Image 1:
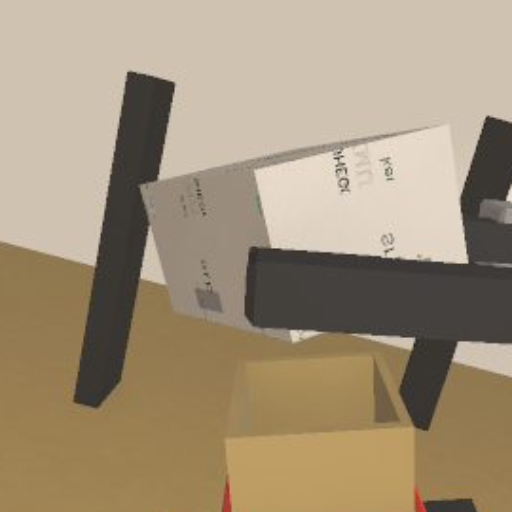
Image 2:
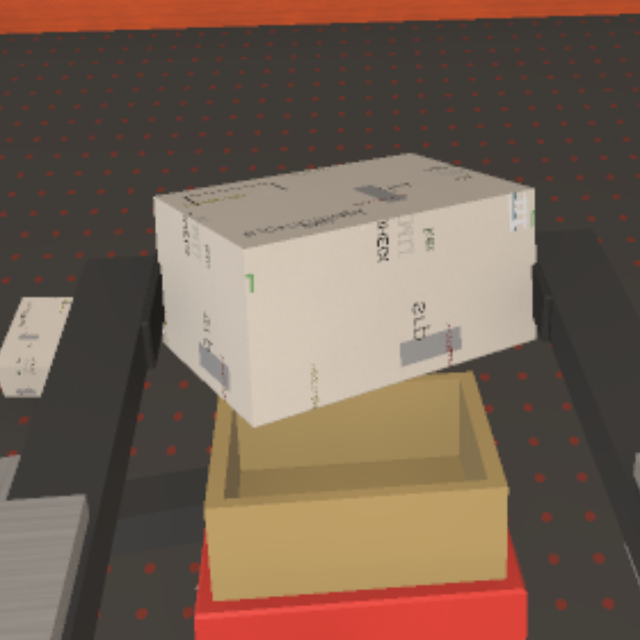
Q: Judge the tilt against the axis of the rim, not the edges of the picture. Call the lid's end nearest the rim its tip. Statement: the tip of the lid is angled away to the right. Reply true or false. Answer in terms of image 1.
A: true
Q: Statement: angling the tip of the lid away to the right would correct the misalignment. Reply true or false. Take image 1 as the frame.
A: false
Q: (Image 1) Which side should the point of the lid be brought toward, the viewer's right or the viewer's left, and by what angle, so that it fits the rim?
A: The viewer's left, 9°
